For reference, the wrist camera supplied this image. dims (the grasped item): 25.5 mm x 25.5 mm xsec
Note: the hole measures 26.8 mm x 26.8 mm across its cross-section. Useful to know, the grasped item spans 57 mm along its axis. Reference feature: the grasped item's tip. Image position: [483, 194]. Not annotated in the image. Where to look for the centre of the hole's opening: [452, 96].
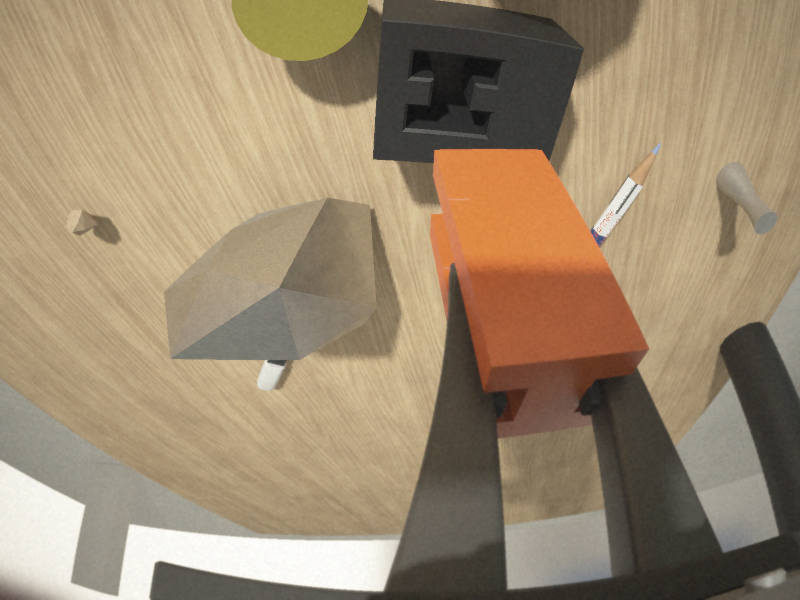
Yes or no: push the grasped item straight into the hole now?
No. Tilt the grasped item's rear end 4 deg left, pivoting on its tip. Turn it 5 deg clockwise, as seen from its rear end. Shift the grasped item 1.5 mm left and 7.2 mm to the near side. Then slide it straight in.
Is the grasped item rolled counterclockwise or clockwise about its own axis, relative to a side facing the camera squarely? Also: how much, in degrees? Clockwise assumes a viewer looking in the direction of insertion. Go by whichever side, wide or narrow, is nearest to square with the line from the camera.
23 deg clockwise
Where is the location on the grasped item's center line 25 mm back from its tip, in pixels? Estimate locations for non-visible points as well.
[509, 265]
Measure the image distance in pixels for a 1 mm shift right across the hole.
3.2
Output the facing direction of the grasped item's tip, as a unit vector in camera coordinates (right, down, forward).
[-0.08, -0.75, 0.66]
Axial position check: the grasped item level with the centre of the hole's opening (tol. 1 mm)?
No
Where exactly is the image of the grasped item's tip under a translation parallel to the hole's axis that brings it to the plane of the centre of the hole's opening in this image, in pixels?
[462, 114]
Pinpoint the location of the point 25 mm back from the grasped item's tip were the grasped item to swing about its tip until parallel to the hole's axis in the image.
[500, 267]
